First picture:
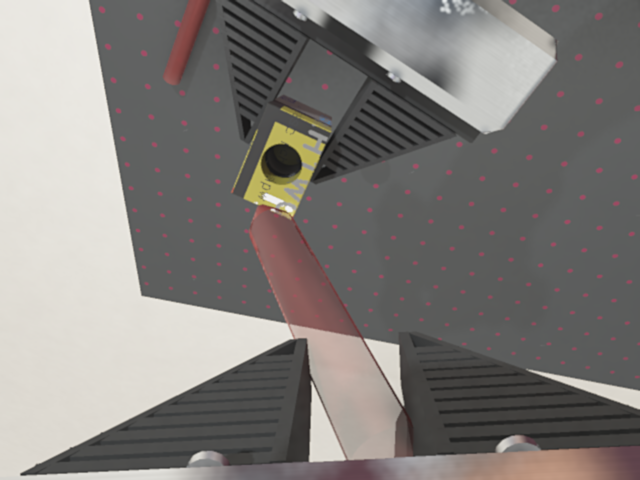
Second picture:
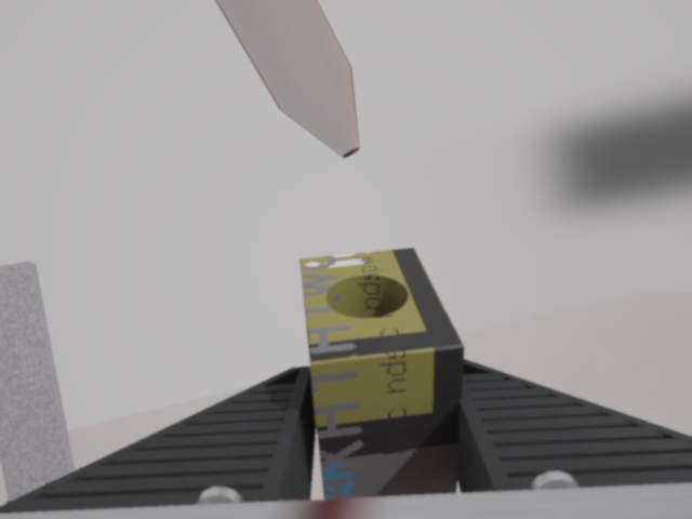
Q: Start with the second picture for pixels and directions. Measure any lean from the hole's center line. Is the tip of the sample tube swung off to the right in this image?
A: Yes.
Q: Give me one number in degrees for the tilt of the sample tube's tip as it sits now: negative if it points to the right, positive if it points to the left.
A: -26°
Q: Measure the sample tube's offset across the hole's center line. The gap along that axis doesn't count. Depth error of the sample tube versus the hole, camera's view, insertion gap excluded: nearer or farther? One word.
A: farther
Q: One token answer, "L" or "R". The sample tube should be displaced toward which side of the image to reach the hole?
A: R
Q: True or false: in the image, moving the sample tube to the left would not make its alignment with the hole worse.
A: False
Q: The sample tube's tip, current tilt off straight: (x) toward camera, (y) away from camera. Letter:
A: x
